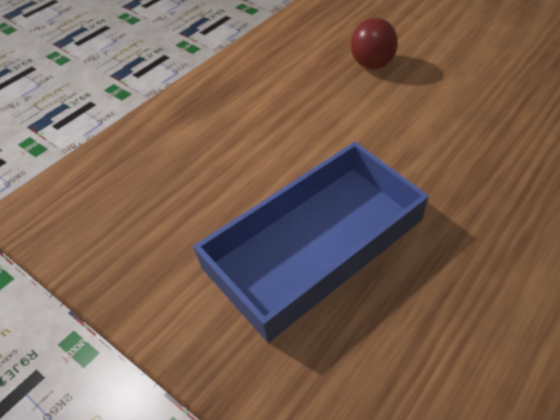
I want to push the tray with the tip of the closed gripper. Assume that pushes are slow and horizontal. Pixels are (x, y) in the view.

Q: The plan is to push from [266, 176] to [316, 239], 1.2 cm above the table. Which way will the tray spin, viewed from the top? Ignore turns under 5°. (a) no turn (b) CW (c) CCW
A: a
